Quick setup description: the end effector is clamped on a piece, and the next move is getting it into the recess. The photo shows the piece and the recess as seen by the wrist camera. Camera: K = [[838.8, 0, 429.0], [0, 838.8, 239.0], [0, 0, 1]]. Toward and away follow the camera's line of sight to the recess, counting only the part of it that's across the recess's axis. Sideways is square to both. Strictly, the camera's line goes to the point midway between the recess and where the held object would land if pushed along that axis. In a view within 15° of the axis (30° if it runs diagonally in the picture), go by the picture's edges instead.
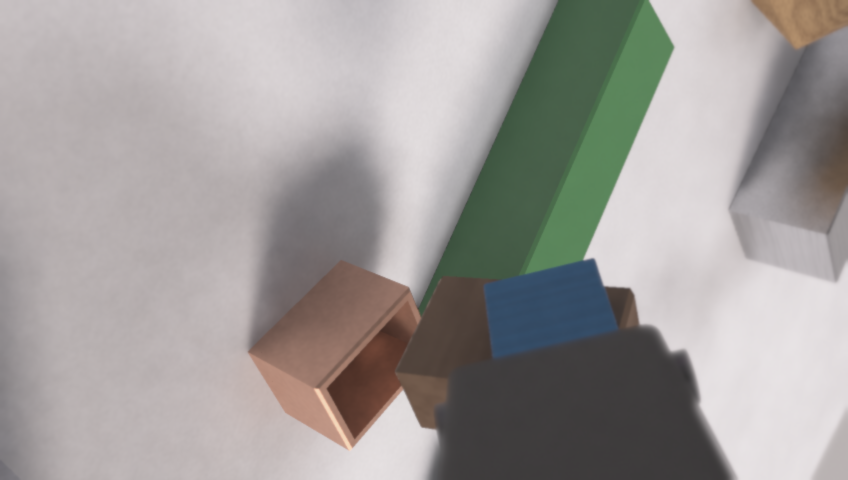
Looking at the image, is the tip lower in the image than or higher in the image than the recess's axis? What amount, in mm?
higher, 5.4 mm
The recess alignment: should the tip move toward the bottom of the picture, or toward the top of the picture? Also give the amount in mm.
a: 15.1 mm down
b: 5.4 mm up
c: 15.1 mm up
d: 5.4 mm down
d
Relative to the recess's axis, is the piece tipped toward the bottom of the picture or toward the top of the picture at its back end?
up
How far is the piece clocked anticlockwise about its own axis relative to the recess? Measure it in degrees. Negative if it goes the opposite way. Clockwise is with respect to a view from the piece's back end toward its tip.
-1
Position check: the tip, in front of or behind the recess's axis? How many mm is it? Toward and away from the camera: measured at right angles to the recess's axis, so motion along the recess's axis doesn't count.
in front, 4.0 mm
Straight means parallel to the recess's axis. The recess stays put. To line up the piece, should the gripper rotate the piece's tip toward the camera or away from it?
Rotate the tip 7° away from the camera.
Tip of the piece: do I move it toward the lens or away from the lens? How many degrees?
Away from the lens, 7°
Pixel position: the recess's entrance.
(381, 369)
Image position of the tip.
(428, 349)
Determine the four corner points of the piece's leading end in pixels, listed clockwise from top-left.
(438, 281), (457, 331), (417, 420), (394, 371)
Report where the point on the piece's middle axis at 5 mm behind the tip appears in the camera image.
(461, 353)
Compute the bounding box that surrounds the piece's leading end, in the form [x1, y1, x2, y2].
[394, 281, 457, 420]
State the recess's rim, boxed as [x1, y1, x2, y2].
[326, 300, 429, 439]
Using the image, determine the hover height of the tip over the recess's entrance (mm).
9.0 mm
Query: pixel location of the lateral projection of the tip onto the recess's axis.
(426, 392)
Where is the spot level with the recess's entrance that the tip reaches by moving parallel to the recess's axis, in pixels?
(381, 328)
